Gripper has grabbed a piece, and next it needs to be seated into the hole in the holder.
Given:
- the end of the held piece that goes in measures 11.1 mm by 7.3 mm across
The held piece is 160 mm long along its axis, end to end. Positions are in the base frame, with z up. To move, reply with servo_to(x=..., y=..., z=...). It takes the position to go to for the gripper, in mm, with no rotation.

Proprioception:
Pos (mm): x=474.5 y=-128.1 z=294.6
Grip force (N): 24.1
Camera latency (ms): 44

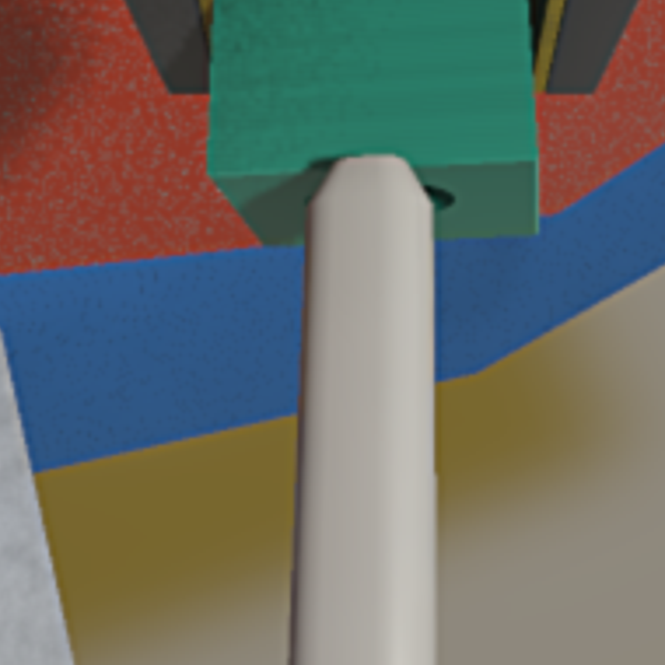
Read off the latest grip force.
24.1 N
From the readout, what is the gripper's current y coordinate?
-128.1 mm
